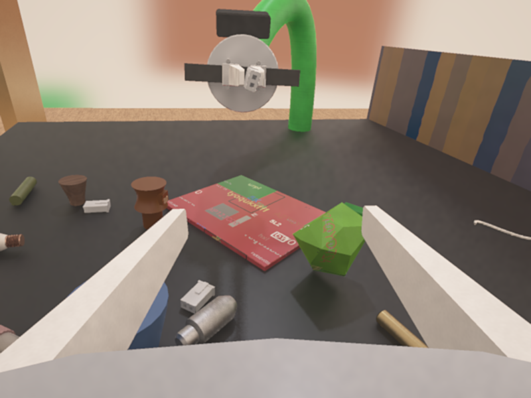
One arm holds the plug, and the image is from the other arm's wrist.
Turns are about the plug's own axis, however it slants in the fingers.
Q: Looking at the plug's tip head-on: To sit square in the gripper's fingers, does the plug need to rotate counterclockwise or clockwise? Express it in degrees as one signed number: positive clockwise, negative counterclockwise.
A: -15
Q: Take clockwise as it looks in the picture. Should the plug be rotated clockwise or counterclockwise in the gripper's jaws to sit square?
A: counterclockwise
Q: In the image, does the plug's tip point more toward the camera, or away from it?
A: toward
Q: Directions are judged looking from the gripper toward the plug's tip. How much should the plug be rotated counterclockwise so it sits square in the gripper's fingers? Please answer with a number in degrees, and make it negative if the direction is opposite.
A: -15
